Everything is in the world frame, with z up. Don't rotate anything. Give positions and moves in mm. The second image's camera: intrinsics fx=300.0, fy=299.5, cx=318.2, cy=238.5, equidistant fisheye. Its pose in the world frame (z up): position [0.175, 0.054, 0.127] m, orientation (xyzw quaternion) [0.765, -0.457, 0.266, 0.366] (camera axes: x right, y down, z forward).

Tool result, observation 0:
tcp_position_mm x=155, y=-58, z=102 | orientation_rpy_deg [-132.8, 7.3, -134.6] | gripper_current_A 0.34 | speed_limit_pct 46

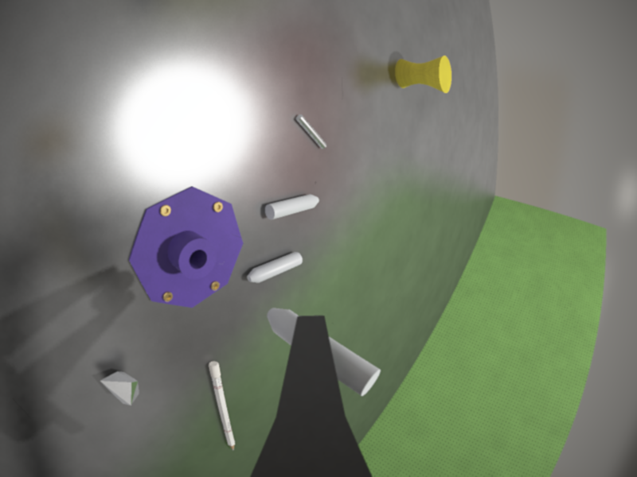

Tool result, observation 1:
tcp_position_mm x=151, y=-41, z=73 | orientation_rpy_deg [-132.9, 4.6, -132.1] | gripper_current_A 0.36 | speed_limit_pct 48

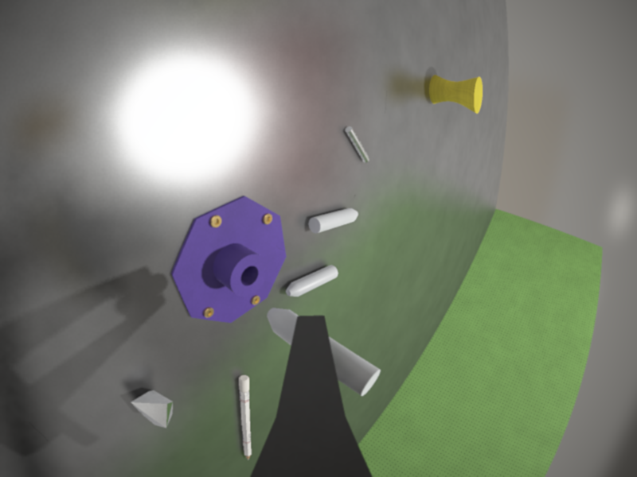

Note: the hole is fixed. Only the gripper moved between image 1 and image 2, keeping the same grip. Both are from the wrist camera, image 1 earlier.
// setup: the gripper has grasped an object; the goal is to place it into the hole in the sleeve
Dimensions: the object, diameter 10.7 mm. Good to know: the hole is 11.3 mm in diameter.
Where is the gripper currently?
x=151, y=-41, z=73
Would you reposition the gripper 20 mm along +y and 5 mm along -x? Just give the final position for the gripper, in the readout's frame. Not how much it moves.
x=146, y=-21, z=73
